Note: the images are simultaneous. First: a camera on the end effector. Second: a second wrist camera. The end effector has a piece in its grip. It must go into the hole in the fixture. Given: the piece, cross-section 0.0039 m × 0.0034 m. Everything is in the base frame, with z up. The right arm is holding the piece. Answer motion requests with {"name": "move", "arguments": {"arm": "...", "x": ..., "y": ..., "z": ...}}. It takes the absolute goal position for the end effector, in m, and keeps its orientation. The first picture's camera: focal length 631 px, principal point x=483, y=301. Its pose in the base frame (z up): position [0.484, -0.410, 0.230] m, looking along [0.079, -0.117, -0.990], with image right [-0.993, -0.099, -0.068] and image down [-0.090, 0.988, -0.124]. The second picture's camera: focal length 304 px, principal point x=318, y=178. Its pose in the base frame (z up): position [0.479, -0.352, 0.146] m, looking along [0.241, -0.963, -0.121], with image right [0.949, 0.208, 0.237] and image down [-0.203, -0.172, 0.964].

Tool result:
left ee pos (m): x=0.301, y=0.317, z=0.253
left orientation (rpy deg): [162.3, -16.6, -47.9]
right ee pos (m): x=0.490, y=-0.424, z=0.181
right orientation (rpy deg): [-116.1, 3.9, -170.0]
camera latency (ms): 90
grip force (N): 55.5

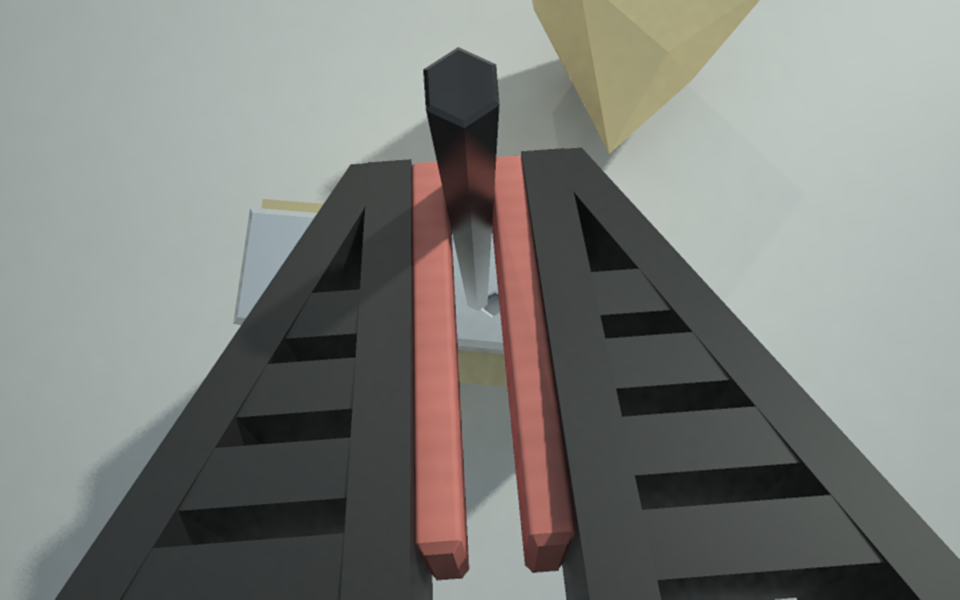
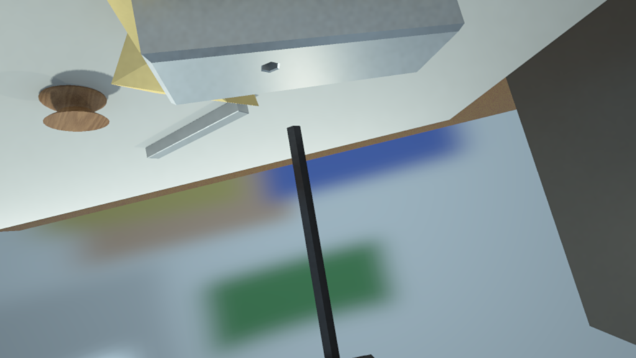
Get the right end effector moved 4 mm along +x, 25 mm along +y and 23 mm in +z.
{"name": "move", "arguments": {"arm": "right", "x": 0.494, "y": -0.399, "z": 0.204}}
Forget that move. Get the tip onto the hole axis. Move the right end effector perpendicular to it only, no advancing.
{"name": "move", "arguments": {"arm": "right", "x": 0.488, "y": -0.426, "z": 0.181}}
